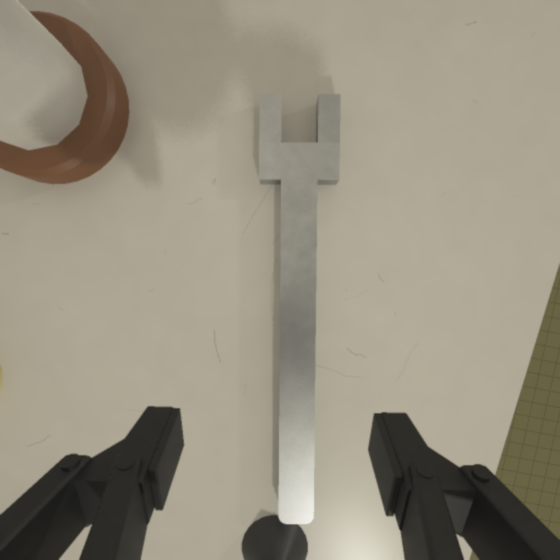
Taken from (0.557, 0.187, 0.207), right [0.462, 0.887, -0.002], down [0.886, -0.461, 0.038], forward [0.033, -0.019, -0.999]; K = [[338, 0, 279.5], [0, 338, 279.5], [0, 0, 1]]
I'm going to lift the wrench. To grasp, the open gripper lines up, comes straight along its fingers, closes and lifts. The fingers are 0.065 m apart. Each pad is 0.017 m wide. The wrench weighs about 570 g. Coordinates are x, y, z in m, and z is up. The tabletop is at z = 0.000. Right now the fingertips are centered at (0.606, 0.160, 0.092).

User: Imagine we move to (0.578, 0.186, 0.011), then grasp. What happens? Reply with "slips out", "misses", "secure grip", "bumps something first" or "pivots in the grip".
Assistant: secure grip

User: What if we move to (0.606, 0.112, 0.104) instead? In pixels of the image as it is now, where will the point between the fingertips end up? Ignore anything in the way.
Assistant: (140, 515)

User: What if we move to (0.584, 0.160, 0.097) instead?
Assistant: (246, 380)

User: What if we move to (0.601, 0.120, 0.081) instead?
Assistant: (178, 451)

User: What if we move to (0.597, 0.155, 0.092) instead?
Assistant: (251, 413)

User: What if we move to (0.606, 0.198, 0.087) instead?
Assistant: (370, 374)

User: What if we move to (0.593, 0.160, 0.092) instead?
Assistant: (259, 397)

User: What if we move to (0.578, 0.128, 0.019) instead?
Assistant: (204, 350)
